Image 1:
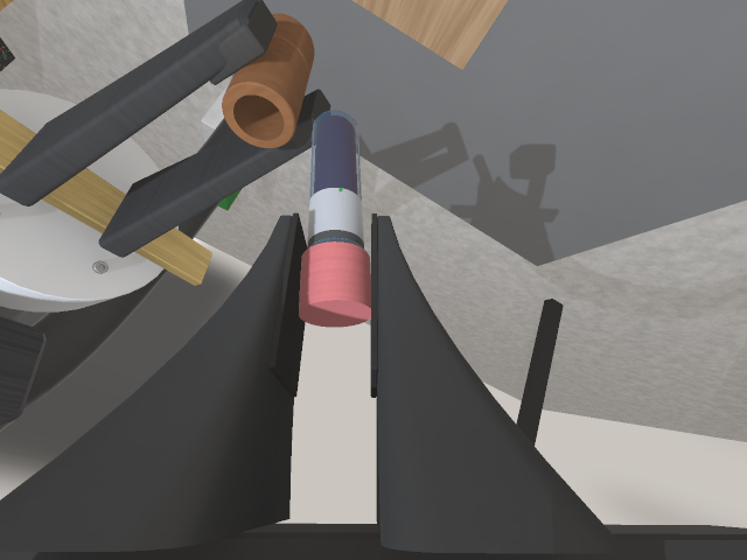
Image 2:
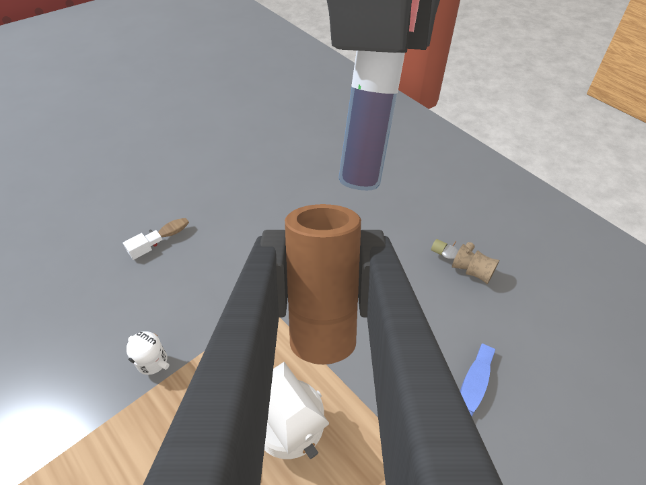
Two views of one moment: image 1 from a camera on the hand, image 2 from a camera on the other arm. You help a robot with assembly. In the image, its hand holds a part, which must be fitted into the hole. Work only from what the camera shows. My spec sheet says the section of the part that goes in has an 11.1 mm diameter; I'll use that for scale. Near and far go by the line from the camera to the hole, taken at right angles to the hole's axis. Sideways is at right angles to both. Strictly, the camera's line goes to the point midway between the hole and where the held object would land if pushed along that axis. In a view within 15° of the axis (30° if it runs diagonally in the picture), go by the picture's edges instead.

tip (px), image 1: [335, 128]
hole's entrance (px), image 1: [259, 119]
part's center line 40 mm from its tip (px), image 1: [336, 272]
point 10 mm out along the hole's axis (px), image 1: [249, 144]
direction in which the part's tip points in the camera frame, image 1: [-0.05, -0.89, 0.45]
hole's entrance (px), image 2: [323, 218]
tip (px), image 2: [358, 183]
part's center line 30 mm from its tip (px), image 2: [378, 61]
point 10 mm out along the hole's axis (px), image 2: [323, 177]
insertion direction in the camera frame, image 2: [0.00, 0.89, 0.46]
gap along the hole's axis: 2.2 mm
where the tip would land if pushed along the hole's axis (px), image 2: [358, 191]
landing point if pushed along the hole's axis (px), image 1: [336, 122]

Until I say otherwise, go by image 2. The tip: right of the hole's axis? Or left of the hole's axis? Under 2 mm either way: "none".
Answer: right

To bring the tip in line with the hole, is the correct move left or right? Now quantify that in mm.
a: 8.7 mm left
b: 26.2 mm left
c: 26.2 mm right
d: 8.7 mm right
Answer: a

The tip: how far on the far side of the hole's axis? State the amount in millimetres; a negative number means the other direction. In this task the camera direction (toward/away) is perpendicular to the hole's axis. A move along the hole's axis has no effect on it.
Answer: 17.1

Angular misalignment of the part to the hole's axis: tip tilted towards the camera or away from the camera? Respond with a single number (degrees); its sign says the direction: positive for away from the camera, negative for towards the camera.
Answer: -3

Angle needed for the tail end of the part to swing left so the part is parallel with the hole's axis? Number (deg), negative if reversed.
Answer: 7

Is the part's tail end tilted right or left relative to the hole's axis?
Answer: right

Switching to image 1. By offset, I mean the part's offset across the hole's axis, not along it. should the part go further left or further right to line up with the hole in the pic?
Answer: further left

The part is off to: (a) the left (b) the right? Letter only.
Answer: b

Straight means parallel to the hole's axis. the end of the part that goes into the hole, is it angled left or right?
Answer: left

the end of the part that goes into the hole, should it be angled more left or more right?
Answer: right
